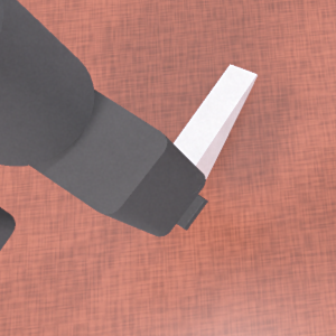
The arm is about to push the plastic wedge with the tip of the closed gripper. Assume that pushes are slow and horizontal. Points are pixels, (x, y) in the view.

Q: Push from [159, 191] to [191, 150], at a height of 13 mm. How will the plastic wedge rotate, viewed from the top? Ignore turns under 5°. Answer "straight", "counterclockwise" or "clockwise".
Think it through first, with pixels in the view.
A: In the view, it goes mostly up.
The center of mass is at [206, 133].
The push's line passes through the center of mass.
Pushing up, through the center of mass, slides it with almost no turn.
Answer: straight
